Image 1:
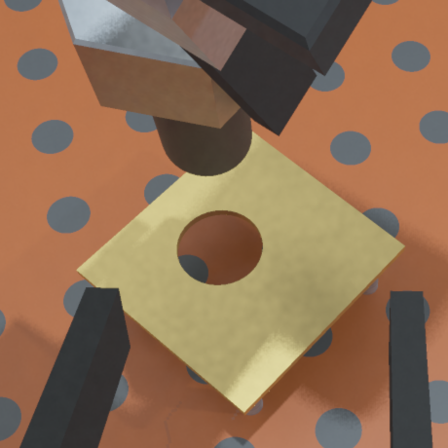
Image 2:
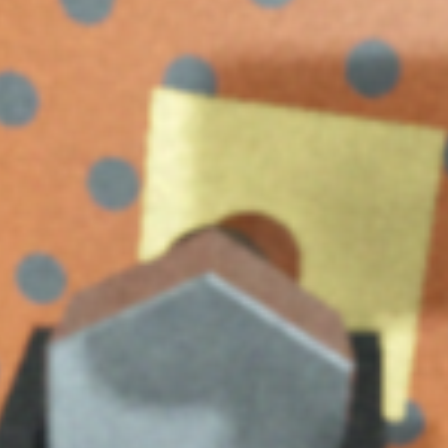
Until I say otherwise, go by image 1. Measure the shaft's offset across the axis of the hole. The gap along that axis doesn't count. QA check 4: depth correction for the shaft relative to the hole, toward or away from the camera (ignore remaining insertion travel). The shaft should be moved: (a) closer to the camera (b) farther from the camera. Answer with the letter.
a

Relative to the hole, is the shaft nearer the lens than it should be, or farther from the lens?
Farther

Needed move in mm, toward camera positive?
2 mm

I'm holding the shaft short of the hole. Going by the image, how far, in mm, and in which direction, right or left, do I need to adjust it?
3 mm, left

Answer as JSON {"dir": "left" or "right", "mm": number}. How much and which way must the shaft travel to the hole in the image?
{"dir": "left", "mm": 3}

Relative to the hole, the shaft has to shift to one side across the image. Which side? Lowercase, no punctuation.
left

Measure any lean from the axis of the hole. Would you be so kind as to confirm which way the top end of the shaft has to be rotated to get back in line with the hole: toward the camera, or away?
Away

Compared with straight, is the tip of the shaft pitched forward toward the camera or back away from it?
The tip is pitched back away from the camera.
